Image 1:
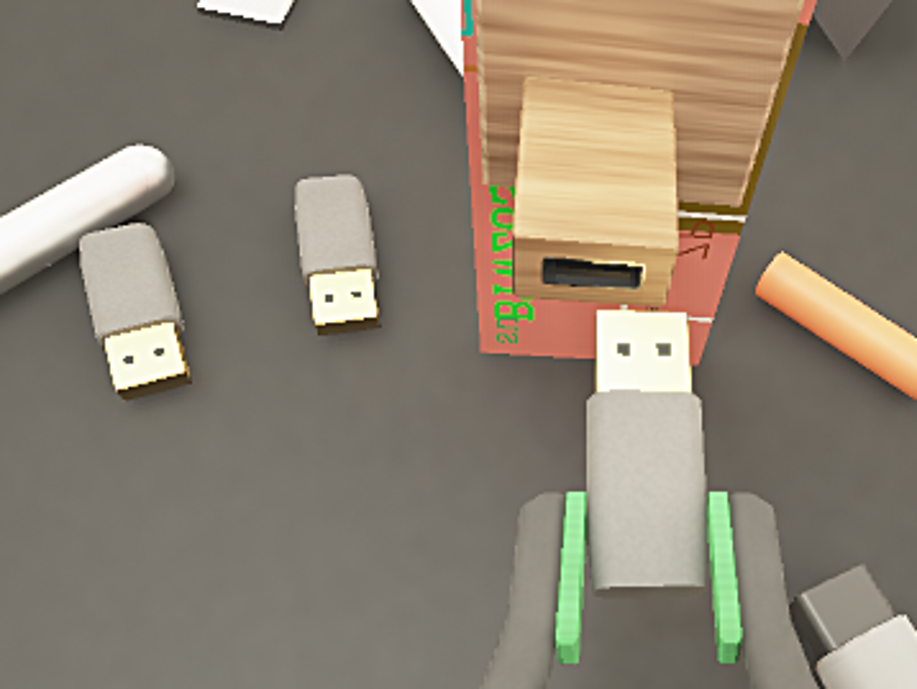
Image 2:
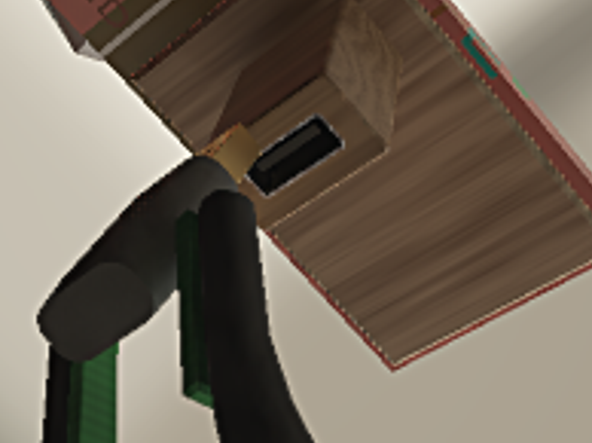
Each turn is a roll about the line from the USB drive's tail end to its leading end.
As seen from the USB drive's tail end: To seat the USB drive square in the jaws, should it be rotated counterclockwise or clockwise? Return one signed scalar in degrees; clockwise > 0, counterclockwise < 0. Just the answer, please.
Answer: -5
